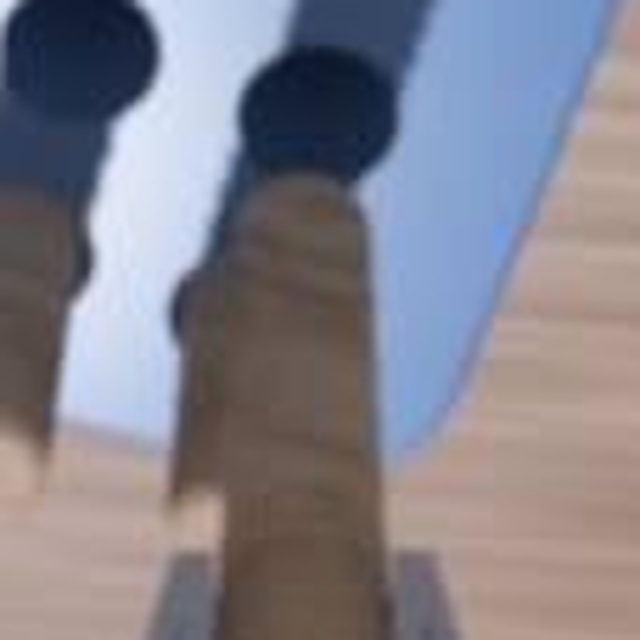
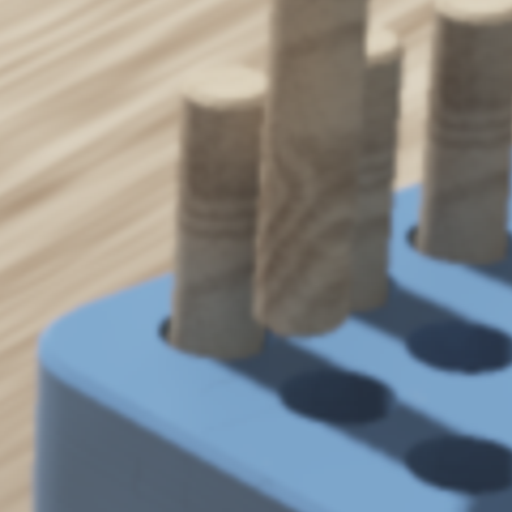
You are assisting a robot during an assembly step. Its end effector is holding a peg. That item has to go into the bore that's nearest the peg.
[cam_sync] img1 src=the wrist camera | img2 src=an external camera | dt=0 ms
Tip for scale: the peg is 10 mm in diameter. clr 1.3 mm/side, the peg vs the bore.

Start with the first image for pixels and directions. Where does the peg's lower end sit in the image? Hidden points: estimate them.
(303, 228)
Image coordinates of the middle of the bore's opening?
(317, 118)
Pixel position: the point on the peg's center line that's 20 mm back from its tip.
(303, 379)
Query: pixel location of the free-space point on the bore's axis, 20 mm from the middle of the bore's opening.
(319, 256)
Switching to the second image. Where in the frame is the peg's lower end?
(300, 320)
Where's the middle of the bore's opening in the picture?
(338, 397)
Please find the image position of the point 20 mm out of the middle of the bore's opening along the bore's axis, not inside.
(349, 223)
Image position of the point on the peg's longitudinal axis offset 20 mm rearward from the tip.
(311, 145)
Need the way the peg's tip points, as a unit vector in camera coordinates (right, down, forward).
[-0.04, 0.89, 0.45]
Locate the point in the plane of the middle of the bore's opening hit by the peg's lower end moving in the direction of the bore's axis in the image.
(296, 379)
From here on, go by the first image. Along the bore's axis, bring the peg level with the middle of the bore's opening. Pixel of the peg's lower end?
(303, 182)
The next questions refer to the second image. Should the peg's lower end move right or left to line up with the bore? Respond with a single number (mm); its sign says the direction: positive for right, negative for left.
+4.4
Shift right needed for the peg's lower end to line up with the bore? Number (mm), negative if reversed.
+4.4
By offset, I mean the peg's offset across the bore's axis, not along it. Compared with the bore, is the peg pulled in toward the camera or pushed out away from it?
Pushed out
